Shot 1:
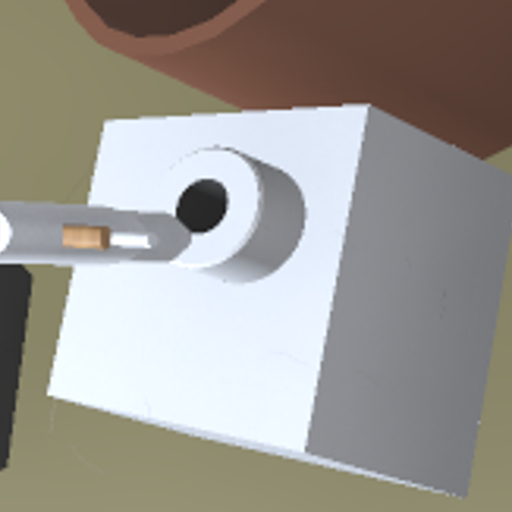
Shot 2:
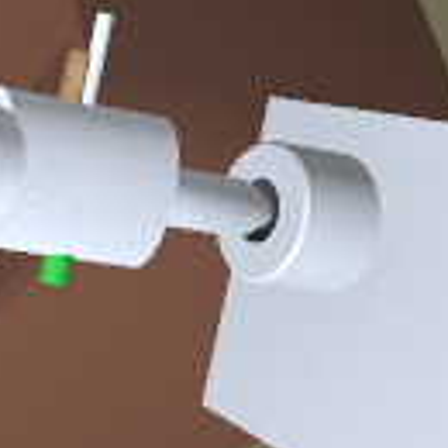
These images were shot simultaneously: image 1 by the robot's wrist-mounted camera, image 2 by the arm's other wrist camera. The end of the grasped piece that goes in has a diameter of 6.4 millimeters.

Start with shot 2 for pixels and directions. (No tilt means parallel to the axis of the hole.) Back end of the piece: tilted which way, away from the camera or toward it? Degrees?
Toward the camera, 13.4°
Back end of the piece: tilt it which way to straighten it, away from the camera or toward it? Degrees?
Away from the camera, 13.4°
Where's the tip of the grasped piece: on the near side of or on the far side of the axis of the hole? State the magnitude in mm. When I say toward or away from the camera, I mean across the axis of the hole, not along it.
5.1 mm to the near side
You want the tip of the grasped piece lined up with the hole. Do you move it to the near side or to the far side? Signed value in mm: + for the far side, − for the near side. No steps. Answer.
+5.1
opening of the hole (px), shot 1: (201, 206)
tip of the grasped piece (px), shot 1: (180, 238)
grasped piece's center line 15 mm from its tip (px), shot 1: (95, 235)
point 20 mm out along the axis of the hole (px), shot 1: (92, 162)
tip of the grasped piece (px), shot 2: (261, 211)
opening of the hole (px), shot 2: (258, 210)
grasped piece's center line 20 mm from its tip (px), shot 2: (115, 187)
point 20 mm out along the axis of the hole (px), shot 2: (92, 180)
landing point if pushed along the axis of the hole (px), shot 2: (286, 216)
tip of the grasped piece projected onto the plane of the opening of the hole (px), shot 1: (196, 243)
